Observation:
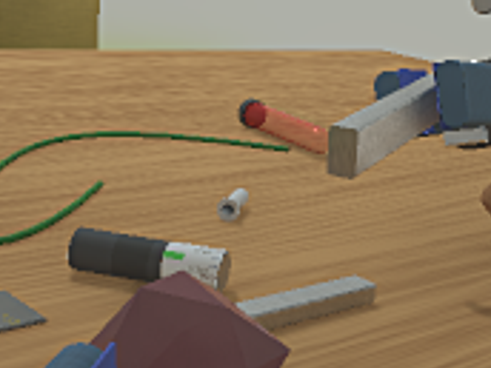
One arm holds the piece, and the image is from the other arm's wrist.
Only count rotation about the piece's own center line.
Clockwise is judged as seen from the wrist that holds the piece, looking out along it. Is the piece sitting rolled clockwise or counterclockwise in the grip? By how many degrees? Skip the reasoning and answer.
18 degrees counterclockwise
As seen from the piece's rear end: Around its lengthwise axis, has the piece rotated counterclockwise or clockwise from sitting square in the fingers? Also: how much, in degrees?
18 degrees counterclockwise
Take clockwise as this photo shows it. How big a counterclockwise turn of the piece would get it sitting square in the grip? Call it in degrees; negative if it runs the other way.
18
